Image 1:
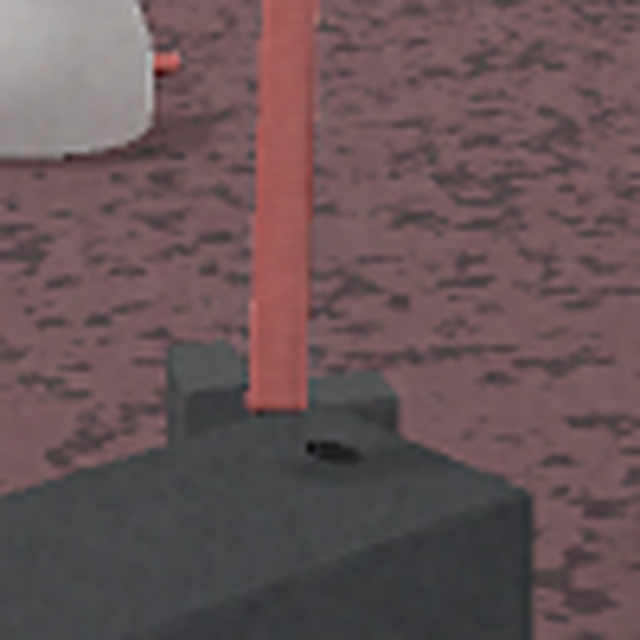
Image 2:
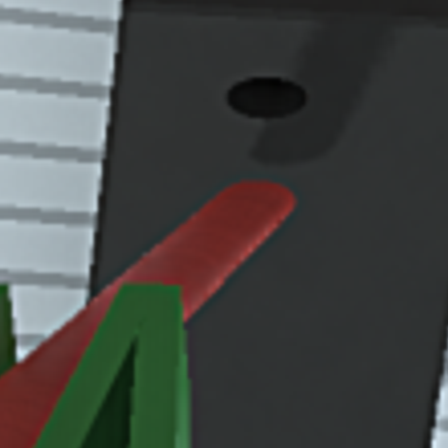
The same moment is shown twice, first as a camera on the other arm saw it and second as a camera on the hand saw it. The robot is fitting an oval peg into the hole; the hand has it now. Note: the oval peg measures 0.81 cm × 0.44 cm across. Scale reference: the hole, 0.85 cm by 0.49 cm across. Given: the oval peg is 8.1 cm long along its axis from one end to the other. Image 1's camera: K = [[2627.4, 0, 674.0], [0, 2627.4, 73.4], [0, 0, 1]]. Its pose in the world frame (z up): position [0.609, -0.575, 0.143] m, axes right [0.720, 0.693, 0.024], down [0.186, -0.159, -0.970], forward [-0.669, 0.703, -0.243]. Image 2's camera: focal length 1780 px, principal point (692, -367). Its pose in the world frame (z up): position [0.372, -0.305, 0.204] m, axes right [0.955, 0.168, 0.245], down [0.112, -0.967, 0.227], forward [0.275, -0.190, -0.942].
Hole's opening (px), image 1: (333, 452)
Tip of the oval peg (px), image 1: (276, 411)
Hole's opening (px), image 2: (266, 98)
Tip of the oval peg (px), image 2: (256, 201)
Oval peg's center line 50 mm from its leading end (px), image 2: (94, 352)
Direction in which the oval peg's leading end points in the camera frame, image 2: [0.00, 0.09, 1.00]
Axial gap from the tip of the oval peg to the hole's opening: 7 mm
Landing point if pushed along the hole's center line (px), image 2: (255, 166)
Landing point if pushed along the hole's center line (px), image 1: (277, 470)

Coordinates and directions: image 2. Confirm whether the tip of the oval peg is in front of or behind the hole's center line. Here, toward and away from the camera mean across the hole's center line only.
Behind

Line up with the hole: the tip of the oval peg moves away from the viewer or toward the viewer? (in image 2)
Toward

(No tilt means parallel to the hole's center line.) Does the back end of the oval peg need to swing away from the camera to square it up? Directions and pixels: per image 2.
Yes
